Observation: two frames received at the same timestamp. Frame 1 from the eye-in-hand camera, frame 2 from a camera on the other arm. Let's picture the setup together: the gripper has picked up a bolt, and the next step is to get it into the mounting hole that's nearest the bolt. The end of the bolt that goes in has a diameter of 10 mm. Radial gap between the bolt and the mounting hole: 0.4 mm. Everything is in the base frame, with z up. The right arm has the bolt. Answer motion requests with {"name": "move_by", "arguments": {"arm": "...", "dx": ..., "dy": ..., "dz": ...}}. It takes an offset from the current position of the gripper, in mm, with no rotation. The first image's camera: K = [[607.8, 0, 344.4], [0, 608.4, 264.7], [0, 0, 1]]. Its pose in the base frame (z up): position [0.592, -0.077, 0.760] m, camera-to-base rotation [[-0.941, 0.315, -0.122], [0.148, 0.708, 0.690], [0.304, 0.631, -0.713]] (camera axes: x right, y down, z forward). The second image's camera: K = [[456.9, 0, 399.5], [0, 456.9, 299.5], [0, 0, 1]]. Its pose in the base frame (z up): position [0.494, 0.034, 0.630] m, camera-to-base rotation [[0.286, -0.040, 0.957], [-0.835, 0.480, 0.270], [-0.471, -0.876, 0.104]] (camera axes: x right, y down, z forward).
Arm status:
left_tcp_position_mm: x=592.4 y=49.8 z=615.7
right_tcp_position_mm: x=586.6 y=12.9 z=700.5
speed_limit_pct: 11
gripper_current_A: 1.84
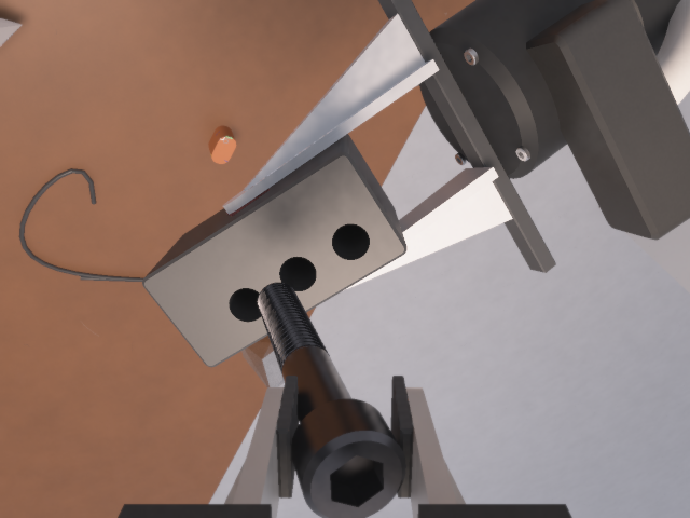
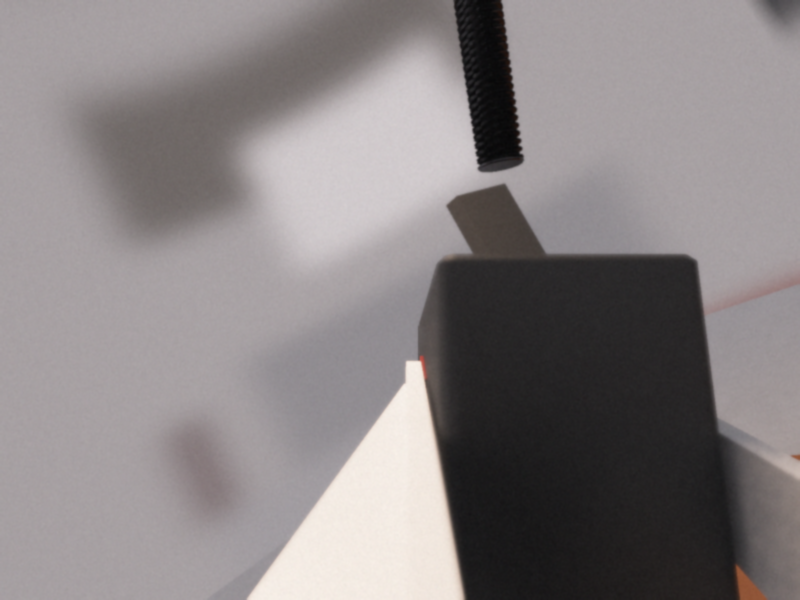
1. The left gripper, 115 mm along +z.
{"name": "move_by", "arguments": {"arm": "left", "dx": 0.0, "dy": 0.0, "dz": 115.0}}
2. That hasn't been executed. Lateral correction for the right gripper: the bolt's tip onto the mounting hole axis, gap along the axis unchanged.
{"name": "move_by", "arguments": {"arm": "right", "dx": -1.9, "dy": 3.5, "dz": 2.2}}
